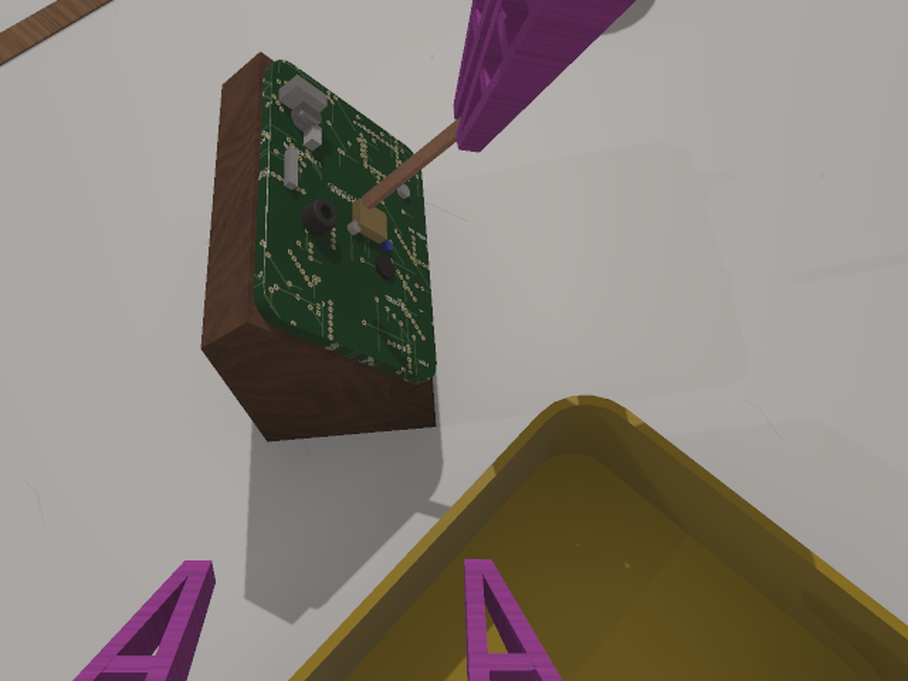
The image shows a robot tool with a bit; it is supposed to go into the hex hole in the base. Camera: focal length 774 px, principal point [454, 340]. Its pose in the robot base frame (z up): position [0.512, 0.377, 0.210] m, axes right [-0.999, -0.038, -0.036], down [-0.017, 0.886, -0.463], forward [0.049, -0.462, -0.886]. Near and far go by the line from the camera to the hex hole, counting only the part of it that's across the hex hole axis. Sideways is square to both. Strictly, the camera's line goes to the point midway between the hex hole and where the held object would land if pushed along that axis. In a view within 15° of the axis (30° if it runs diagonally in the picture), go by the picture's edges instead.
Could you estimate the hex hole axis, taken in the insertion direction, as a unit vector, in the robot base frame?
[0.79, 0.09, -0.61]

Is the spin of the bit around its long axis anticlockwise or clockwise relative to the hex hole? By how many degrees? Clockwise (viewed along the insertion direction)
Unclear from this view: probably between 8° anticlockwise and 46° anticlockwise. A closer look or another angle would help.

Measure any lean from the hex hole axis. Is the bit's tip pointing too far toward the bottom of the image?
Yes

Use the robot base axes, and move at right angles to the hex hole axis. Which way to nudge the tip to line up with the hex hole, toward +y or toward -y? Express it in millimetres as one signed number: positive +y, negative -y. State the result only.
-2

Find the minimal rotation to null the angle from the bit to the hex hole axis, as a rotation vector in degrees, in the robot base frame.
[-5, -1, -6]

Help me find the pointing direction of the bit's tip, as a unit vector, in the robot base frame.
[0.76, 0.23, -0.61]

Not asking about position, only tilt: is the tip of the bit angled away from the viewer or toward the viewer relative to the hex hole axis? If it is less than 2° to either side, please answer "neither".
toward

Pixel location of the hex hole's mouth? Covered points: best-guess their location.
[327, 212]

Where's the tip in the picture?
[366, 203]

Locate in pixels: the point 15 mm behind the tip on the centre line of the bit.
[413, 165]

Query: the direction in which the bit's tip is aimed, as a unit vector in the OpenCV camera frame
[-0.74, 0.47, 0.47]

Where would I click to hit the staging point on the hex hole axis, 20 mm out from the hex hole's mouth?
[388, 172]

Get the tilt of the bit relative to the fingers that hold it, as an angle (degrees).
34

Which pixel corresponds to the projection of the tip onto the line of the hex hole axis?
[360, 191]

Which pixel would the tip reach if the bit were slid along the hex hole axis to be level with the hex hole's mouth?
[333, 224]
